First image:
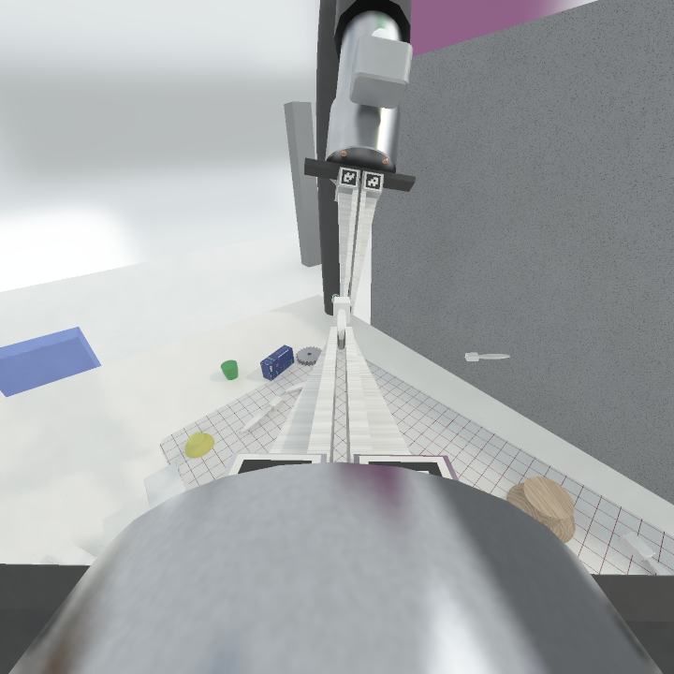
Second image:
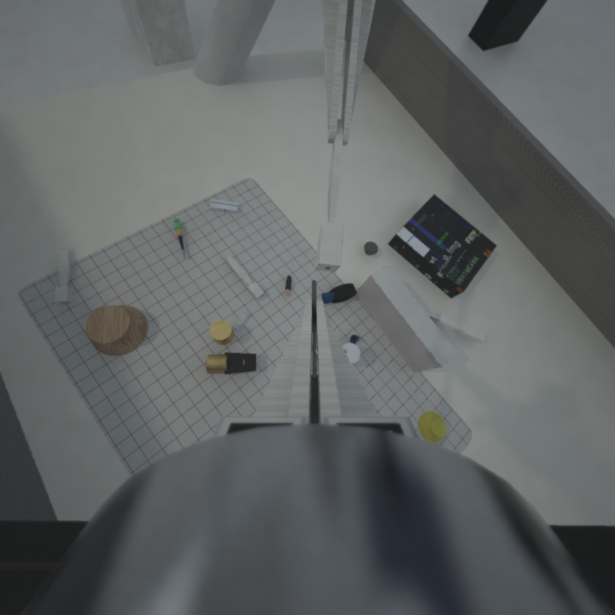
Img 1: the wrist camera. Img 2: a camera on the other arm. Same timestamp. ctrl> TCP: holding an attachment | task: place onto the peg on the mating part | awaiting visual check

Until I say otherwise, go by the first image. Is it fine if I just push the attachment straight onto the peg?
No. Tilt the attachment's rear end 6° to the right and 8° toward the top of the picture, pivoting on its leading end. Twist it 7° clockwise, as seen from its rear end. Move the attachment 0.70 cm to the right and 0.34 cm toward the bottom of the picture. Then push it straight on.
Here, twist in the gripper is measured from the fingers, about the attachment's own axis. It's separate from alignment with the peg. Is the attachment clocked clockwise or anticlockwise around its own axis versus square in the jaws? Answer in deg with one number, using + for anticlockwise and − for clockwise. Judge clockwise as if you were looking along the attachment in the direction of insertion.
0
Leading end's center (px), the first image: (341, 306)
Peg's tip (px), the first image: (349, 309)
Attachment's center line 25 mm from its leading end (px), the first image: (341, 314)
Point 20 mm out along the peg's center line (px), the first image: (353, 312)
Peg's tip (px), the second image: (314, 280)
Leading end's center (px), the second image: (327, 268)
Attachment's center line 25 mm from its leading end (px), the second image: (331, 223)
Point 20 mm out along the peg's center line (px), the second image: (313, 243)
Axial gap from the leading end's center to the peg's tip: 0.63 cm
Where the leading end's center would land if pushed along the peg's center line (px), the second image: (327, 280)
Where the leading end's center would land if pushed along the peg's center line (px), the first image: (340, 305)
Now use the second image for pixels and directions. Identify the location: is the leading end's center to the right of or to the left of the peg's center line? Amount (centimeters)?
0.74 cm right
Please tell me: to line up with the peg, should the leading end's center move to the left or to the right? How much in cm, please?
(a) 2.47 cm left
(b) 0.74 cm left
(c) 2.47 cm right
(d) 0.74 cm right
b
